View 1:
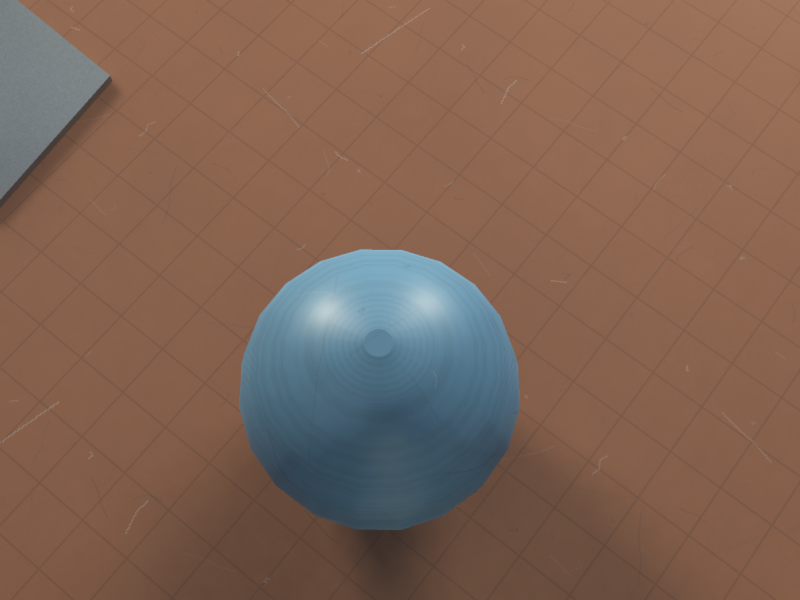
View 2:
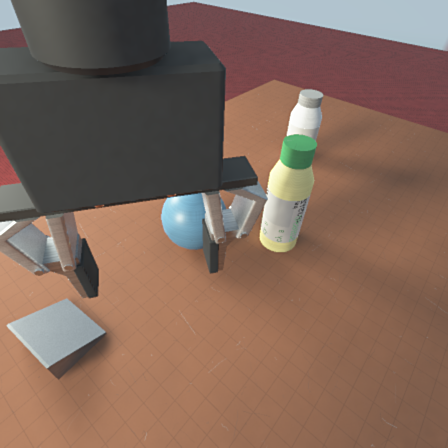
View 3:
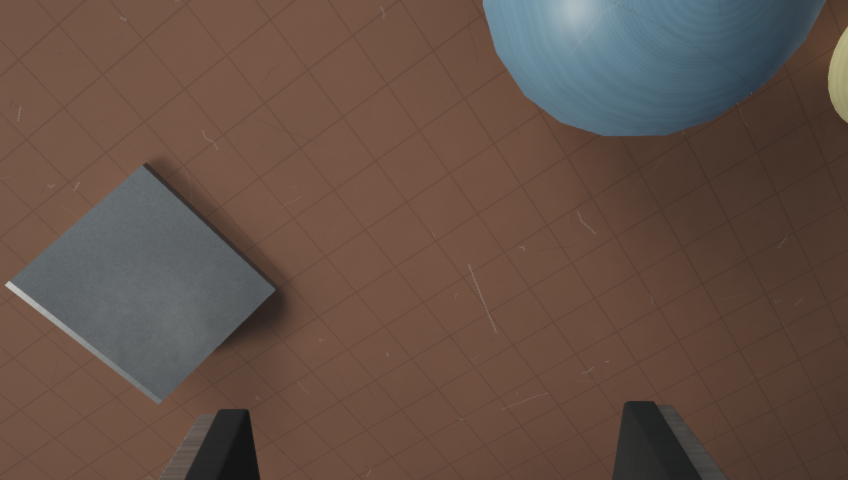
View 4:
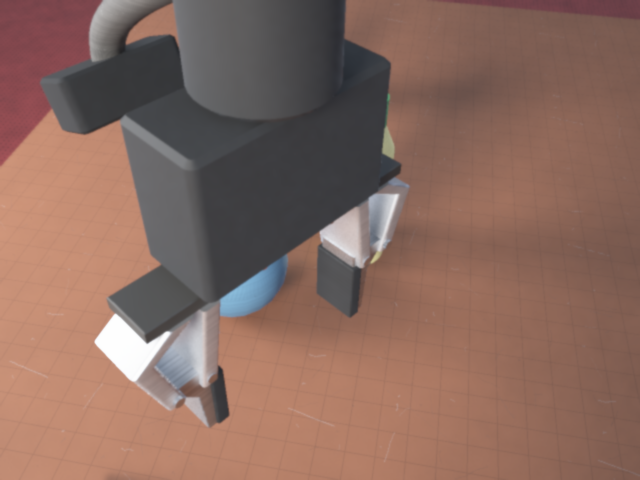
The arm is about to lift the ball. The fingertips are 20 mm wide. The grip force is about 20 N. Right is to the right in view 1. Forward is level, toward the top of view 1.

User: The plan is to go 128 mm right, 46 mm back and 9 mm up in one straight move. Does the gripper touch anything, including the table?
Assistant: Yes
